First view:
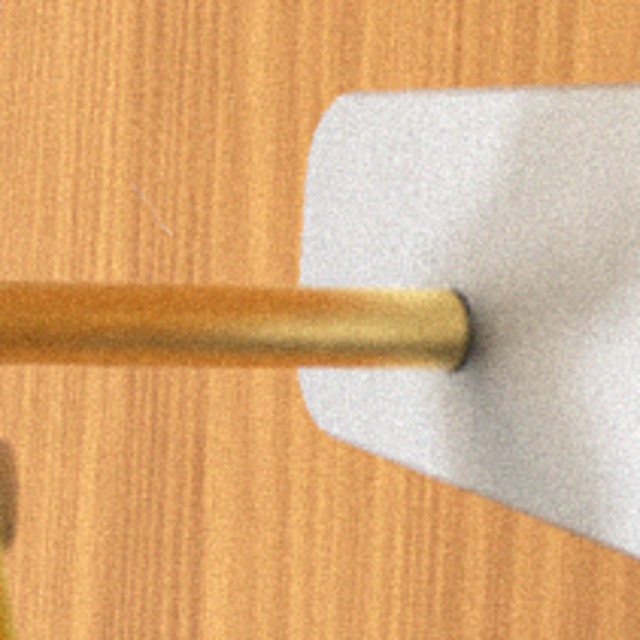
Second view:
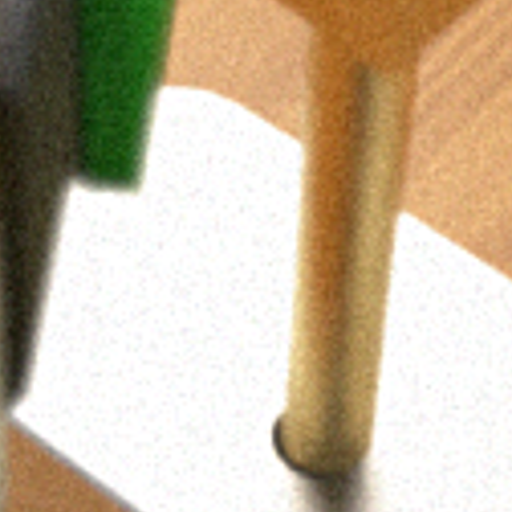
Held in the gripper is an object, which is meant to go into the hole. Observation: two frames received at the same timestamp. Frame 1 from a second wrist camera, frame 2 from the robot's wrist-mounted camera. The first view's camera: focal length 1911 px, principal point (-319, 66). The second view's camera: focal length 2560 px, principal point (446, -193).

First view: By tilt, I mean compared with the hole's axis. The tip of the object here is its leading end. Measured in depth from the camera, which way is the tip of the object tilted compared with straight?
Away from the camera

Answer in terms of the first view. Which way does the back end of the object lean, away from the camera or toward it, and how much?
Toward the camera, 2 degrees.

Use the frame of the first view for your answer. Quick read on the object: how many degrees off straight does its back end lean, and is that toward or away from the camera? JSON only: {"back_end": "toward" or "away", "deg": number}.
{"back_end": "toward", "deg": 2}

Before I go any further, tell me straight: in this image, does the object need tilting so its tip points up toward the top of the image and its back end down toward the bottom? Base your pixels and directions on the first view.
No

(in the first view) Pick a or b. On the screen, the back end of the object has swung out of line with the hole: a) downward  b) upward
a

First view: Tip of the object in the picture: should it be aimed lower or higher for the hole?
lower
